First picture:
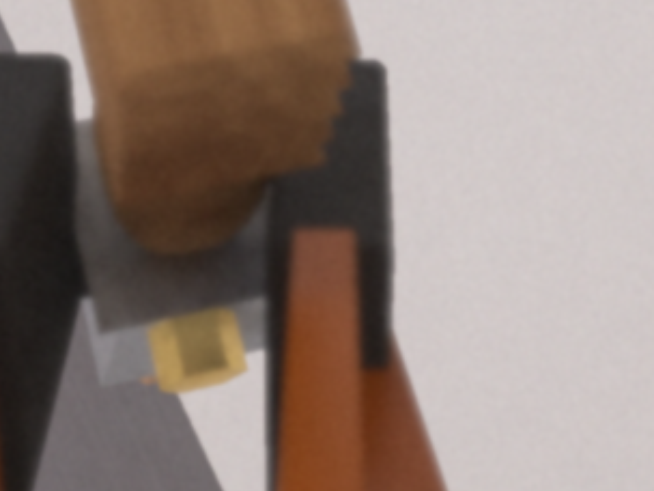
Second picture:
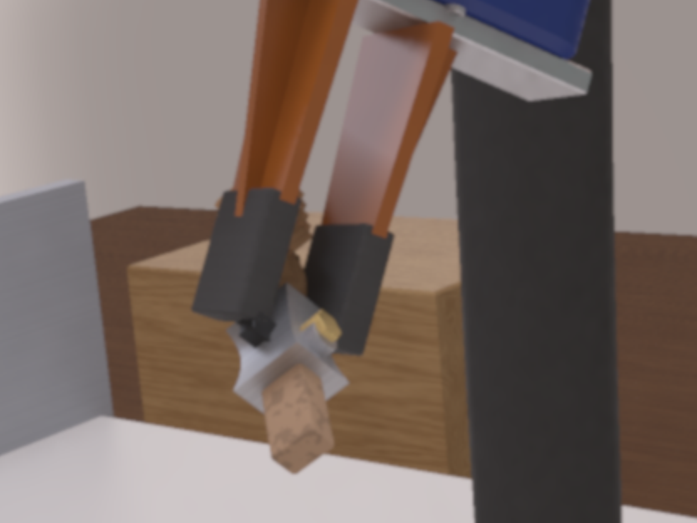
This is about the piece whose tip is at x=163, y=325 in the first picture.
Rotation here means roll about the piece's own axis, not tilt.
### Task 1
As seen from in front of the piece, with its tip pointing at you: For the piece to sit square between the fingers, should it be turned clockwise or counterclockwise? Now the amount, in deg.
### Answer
counterclockwise, 15.8°

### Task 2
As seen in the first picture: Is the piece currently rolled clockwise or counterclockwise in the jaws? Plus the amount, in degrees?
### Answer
counterclockwise, 15.8°

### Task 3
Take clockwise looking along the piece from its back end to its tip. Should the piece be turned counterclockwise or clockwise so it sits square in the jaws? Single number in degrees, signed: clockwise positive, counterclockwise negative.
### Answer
15.8

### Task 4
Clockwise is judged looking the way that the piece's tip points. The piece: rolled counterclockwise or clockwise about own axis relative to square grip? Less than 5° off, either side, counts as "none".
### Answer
counterclockwise
